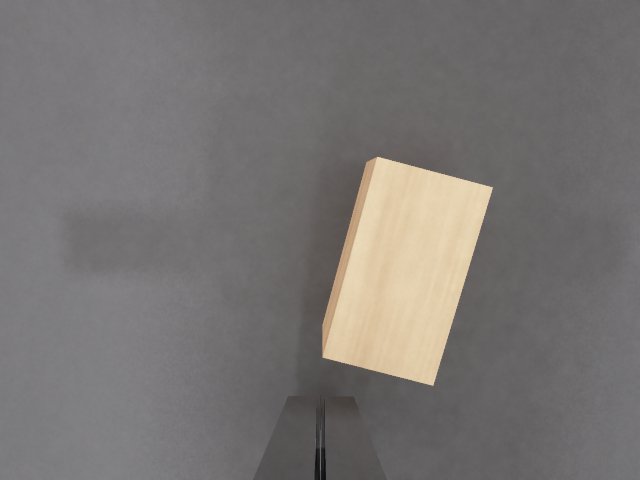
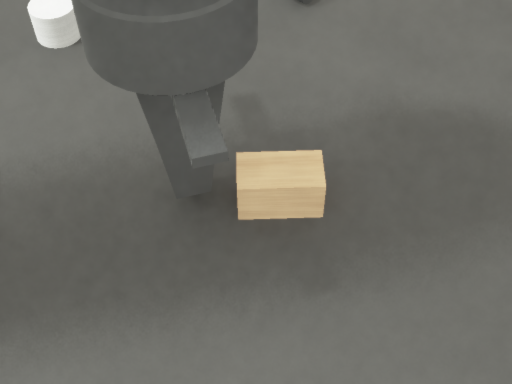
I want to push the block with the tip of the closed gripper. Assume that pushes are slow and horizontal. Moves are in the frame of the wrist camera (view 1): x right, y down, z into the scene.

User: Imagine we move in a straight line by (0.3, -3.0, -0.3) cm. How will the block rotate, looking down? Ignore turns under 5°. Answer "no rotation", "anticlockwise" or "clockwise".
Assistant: clockwise

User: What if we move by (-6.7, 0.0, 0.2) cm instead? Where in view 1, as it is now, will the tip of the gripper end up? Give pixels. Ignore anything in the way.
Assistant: (54, 424)

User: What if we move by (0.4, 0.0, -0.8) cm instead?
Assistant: (337, 442)
